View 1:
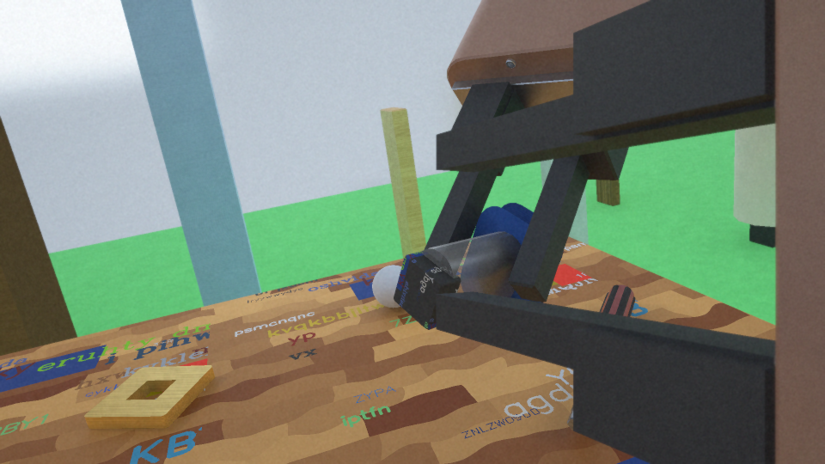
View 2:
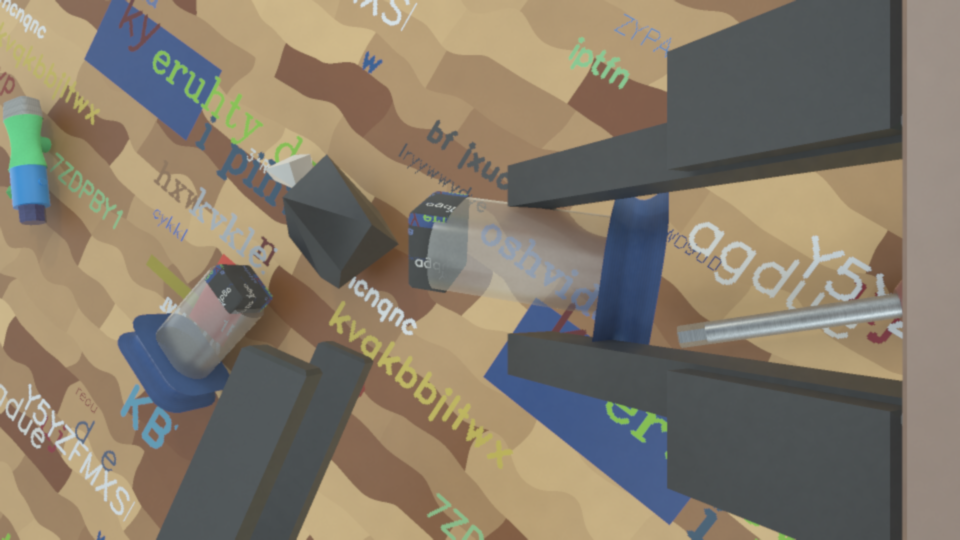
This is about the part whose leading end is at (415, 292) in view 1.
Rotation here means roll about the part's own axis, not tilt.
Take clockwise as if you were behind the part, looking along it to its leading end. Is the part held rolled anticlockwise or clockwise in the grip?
anticlockwise
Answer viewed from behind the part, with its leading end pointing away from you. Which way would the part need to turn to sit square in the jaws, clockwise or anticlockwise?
clockwise
